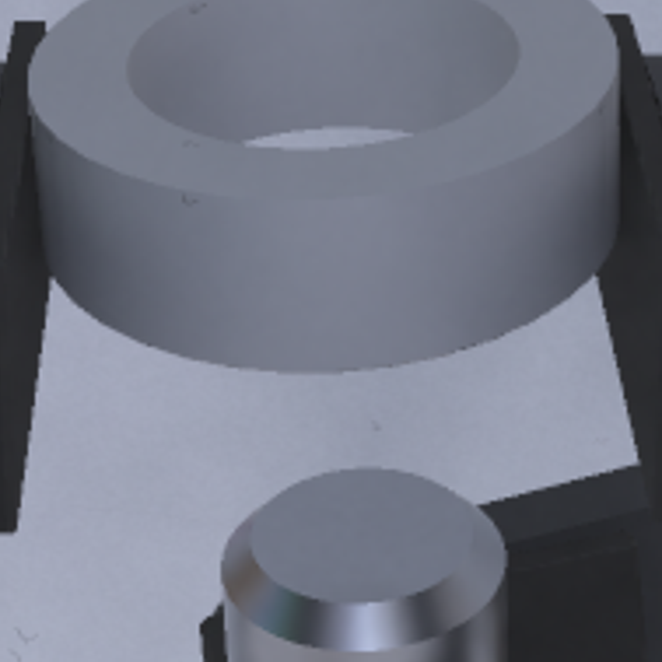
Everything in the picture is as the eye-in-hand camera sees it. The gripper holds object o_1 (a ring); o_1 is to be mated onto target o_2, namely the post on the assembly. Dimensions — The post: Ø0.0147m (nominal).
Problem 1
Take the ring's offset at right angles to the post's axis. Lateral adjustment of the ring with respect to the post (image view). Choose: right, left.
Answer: Right
